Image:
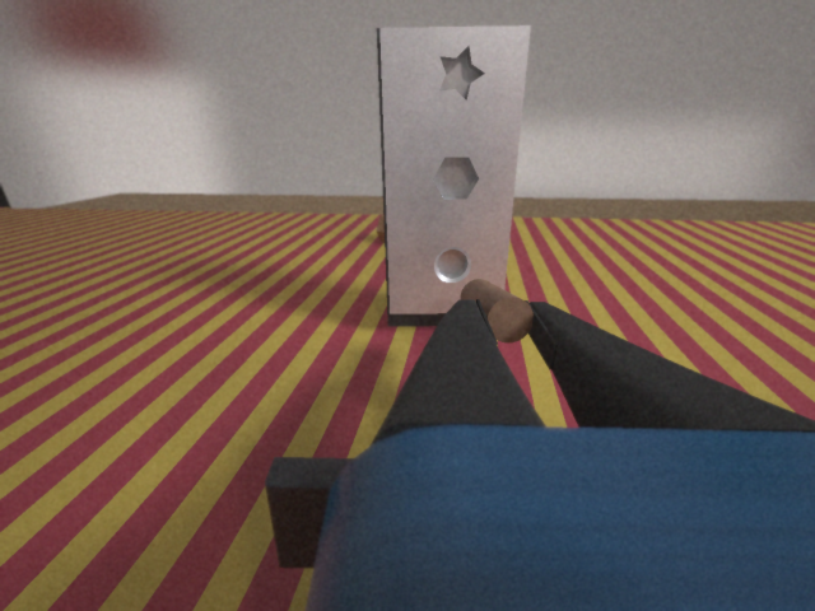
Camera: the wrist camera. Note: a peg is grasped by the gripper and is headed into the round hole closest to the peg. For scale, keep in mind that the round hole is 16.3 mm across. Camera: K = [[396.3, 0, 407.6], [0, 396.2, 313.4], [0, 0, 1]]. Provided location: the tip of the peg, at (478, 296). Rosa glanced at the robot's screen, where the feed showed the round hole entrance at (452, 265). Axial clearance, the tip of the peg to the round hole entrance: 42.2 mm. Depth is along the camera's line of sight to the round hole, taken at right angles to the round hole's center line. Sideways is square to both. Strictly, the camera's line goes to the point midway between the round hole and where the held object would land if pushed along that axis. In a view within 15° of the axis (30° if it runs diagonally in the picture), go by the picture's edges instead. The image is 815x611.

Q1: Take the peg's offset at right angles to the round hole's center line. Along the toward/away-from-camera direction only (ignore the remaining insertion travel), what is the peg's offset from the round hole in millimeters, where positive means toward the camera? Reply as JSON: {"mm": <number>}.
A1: {"mm": -2.9}
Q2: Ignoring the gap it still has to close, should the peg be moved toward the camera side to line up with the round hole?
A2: Yes
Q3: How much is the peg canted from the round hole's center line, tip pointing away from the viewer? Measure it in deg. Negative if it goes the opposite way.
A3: +9
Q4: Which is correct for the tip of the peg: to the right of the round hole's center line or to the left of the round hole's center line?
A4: right
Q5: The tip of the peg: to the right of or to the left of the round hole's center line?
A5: right
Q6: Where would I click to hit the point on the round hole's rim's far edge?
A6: (457, 278)
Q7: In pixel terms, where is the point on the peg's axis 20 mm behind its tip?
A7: (491, 306)
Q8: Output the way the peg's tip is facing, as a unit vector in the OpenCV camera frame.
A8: [-0.09, -0.23, 0.97]
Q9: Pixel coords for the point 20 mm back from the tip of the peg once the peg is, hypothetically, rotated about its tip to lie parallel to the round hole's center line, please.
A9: (486, 317)
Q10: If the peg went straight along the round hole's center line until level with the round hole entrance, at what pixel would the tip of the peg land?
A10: (465, 265)
